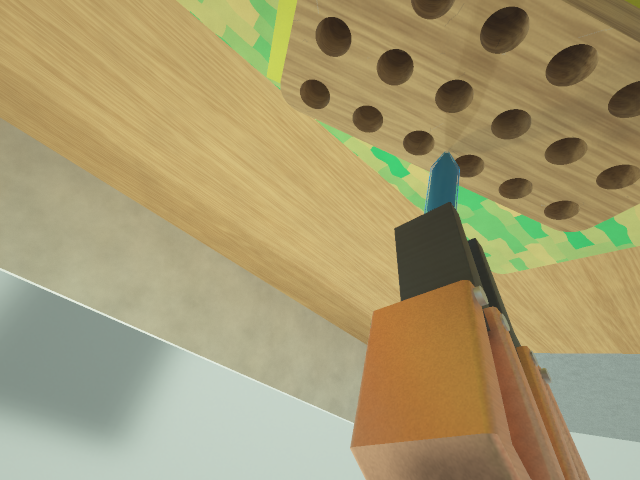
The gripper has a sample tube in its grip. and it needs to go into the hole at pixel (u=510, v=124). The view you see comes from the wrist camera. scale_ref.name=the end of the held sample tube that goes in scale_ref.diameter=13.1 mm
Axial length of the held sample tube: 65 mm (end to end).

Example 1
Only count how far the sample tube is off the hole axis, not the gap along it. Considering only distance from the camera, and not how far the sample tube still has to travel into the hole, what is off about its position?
It is too far from the camera
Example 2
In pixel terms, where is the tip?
(446, 153)
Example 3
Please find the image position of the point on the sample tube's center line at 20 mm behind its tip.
(443, 183)
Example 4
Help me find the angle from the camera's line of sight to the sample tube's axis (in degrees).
41
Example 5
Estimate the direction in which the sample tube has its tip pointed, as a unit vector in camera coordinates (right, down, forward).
[0.27, -0.81, 0.52]
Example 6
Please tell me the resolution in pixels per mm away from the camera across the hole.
2.0
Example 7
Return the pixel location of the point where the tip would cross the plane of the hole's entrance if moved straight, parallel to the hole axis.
(446, 151)
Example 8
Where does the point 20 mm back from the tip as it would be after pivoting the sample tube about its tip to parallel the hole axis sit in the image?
(443, 183)
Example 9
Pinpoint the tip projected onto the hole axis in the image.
(510, 127)
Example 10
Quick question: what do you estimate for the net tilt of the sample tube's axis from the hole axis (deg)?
1
